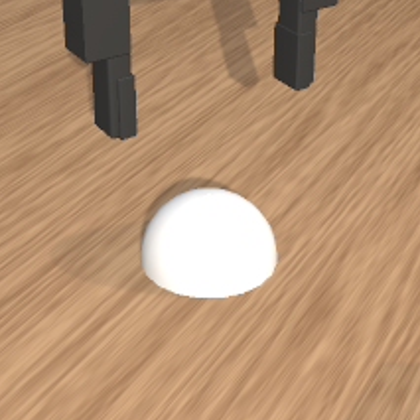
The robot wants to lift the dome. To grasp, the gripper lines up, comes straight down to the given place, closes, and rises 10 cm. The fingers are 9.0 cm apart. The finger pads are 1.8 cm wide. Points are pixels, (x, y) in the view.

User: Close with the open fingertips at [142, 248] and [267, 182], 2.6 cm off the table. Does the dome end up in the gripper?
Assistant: No.
